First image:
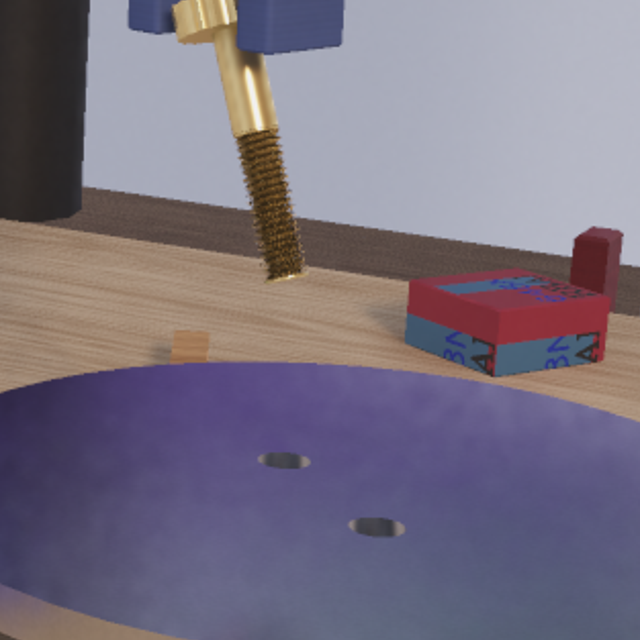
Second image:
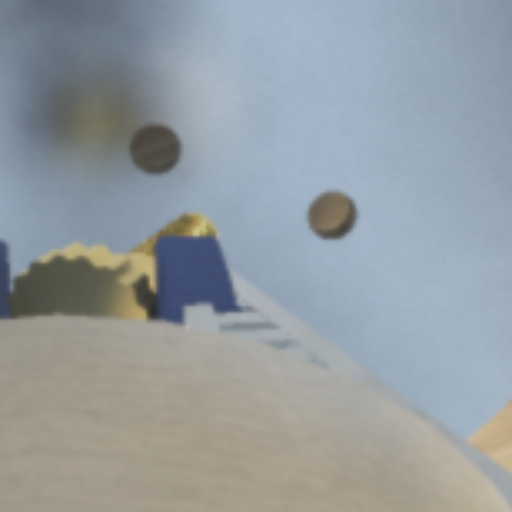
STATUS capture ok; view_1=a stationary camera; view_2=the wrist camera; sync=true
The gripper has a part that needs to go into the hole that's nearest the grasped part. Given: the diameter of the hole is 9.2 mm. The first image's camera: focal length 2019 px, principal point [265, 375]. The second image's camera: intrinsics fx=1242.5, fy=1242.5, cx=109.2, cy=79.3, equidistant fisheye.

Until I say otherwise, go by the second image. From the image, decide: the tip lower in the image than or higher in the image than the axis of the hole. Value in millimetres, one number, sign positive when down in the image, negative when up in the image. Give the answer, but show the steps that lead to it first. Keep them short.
Tip at [194, 236], hole at [155, 149]
Gap along the axis ≈ 34.2 mm
Pushed straight in, it lands at [180, 189]
Its miss has a component of 40.5 px down in the image
Scale that way ≈ 5.51 px/mm
Offset = 40.5 / 5.51 = 7.4 mm
So: 7.4
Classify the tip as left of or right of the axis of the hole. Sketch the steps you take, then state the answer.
Tip at [194, 236], hole at [155, 149]
Gap along the axis ≈ 34.2 mm
Pushed straight in, it lands at [180, 189]
Its miss has a component of 25.3 px right
Scale that way ≈ 5.61 px/mm
Offset = 25.3 / 5.61 = 4.5 mm
So: right
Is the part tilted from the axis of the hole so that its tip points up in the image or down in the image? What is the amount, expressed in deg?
0°
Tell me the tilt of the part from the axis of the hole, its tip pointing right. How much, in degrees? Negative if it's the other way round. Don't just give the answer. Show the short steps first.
Tip at [194, 236]
30 mm back along its center line: [126, 291]
If it were straight, that would be at [210, 294]
The difference has a component of 83.8 px left
At about 7.76 px/mm, that's 83.8 / 7.76 = 10.8 mm
Its back end leans asin(10.8 / 30) = 21° that way, so its tip points right
So: 21
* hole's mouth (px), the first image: [284, 460]
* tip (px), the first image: [286, 280]
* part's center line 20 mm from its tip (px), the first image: [262, 161]
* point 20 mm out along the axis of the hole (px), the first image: [291, 350]
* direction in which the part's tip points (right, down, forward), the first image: [0.20, 0.98, 0.02]
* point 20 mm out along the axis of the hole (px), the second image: [160, 171]
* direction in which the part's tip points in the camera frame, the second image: [0.36, -0.12, 0.93]
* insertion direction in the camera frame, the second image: [0.00, -0.12, 0.99]
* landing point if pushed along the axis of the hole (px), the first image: [273, 475]
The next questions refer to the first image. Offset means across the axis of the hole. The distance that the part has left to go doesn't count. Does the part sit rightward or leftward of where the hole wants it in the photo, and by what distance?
Leftward, 1.6 mm
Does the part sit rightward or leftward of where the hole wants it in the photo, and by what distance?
Leftward, 1.6 mm
